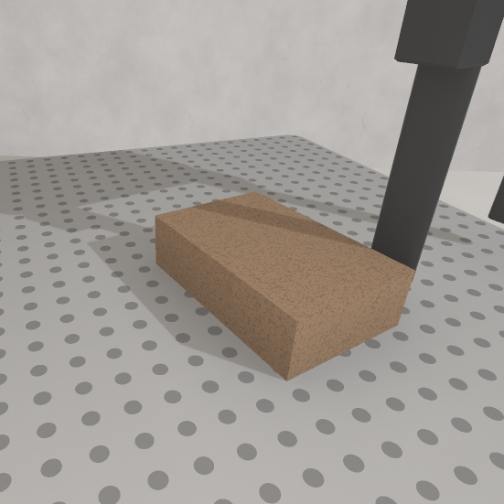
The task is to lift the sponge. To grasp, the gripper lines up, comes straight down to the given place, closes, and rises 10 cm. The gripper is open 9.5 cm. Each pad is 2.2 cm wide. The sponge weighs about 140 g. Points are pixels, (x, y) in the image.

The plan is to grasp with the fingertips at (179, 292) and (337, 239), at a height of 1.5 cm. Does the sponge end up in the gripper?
Yes
